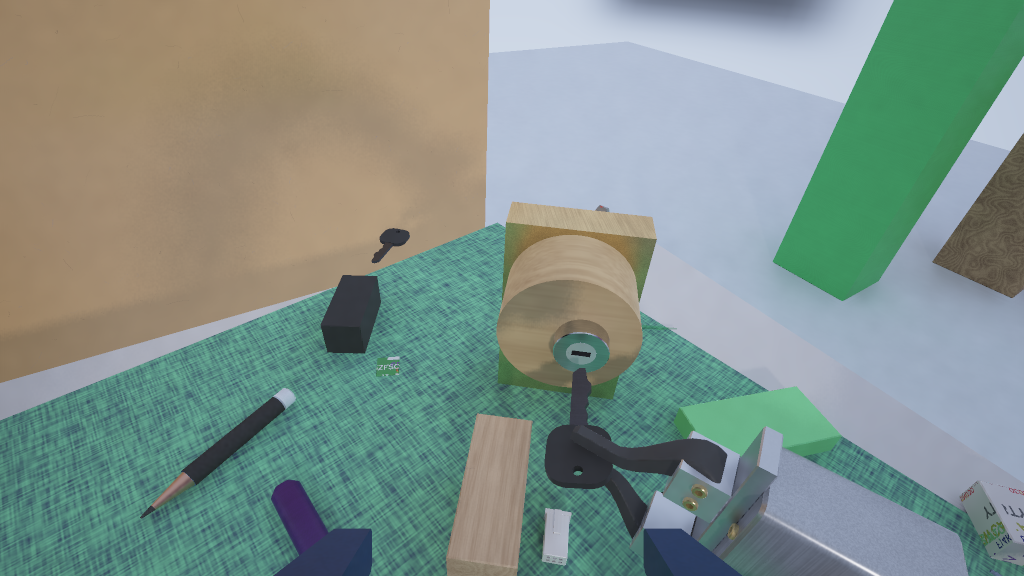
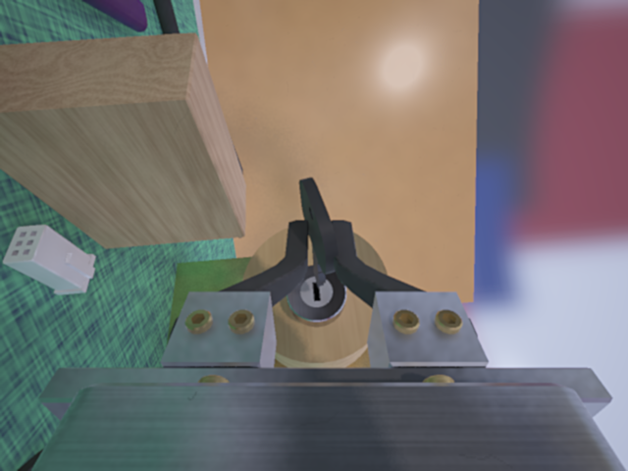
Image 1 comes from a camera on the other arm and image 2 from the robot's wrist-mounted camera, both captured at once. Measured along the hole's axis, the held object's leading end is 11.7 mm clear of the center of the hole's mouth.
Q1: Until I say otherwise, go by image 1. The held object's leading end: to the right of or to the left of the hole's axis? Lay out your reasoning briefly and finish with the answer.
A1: Tip at [582, 369], hole at [580, 353]
Gap along the axis ≈ 11.7 mm
Pushed straight in, it lands at [583, 351]
Its miss has a component of 2.1 px to the right
Scale that way ≈ 2.1 px/mm
Offset = 2.1 / 2.1 = 1.0 mm
=> Right
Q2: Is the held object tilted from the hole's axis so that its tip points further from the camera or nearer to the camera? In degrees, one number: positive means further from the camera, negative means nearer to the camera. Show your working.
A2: If it were straight, the held object would be seen about 46° from end-on
It's seen about 47° from end-on
Its rear end leans 47 - 46 = 1° further from the camera, so its tip points nearer to the camera
=> -1
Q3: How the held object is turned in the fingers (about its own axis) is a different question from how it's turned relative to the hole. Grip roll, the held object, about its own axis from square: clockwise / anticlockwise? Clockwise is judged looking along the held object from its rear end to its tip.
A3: Anticlockwise
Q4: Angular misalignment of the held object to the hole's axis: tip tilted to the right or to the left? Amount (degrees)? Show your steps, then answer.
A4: Tip at [582, 369]
50 mm back along its center line: [578, 467]
If it were straight, that would be at [580, 466]
The difference has a component of 2.0 px to the left
At about 2.67 px/mm, that's 2.0 / 2.67 = 0.7 mm
Its rear end leans asin(0.7 / 50) = 1° that way, so its tip points to the right
=> Right, 1°
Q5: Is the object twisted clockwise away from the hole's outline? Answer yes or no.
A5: No
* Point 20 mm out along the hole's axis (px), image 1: [580, 385]
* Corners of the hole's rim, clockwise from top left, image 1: [571, 350], [590, 352], [590, 357], [571, 354]
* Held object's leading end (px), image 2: [319, 283]
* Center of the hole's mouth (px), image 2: [316, 291]
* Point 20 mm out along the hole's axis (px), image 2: [316, 274]
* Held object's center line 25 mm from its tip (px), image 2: [318, 256]
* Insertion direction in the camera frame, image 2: [0.01, 0.49, 0.87]
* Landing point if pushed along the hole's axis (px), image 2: [319, 292]
